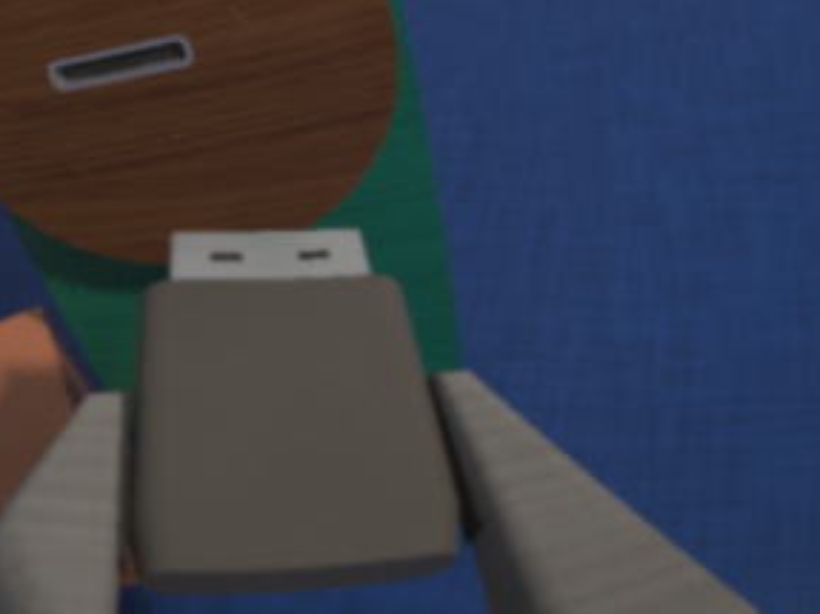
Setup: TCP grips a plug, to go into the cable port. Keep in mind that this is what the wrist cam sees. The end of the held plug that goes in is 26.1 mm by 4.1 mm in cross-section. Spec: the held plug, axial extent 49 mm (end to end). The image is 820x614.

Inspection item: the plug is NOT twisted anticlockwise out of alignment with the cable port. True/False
True

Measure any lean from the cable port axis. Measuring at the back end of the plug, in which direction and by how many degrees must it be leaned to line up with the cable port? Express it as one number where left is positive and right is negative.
+8°

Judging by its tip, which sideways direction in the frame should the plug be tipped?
Right

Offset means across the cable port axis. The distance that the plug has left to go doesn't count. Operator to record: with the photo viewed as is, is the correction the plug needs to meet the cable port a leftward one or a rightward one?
Leftward
